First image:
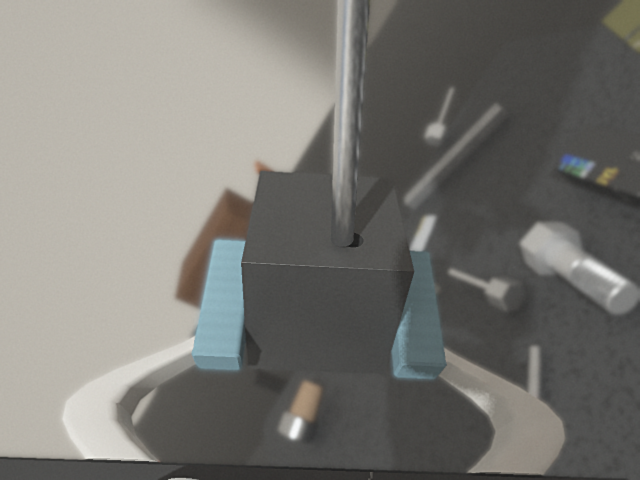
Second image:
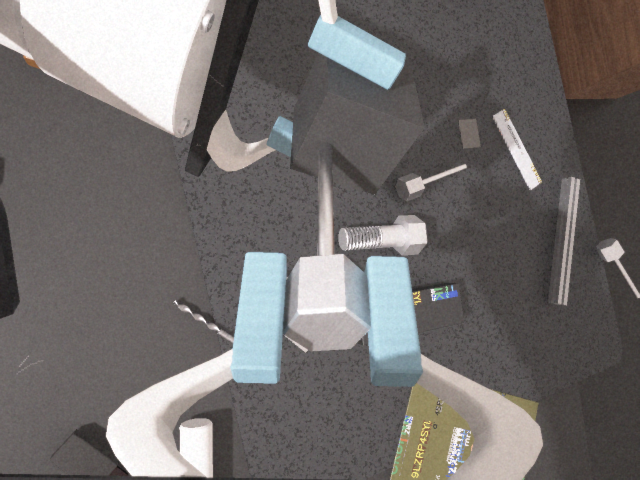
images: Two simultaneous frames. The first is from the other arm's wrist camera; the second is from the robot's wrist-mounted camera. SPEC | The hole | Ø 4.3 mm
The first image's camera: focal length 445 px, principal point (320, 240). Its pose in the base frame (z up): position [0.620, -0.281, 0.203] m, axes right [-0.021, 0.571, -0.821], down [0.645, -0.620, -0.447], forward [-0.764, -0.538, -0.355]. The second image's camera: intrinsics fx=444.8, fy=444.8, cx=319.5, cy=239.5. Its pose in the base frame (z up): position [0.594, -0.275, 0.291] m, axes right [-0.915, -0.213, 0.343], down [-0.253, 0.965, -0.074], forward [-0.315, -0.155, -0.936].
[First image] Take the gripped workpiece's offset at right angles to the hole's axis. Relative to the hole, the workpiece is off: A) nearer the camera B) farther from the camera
A

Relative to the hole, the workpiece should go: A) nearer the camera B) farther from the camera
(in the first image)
B

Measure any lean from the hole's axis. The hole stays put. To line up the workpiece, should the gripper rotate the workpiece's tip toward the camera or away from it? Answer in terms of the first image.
Rotate the tip 2° toward the camera.

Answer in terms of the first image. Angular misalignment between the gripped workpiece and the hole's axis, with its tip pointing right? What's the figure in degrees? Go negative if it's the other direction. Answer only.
4
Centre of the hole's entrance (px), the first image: (351, 239)
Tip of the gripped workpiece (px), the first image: (342, 238)
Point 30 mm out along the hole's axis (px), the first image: (376, 74)
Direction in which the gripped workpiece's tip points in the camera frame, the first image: [0.00, 0.75, 0.66]
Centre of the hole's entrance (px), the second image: (325, 152)
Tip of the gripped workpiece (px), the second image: (325, 148)
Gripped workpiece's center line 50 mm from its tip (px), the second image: (326, 289)
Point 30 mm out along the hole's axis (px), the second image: (325, 231)
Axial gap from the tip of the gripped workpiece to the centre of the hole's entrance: 0.8 mm
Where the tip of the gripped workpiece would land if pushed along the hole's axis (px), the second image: (325, 147)
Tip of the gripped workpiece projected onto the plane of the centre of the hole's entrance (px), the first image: (341, 242)

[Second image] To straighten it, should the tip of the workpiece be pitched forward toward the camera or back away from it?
The tip should be pitched forward toward the camera.

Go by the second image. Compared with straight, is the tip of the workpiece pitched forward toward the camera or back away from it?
The tip is pitched back away from the camera.
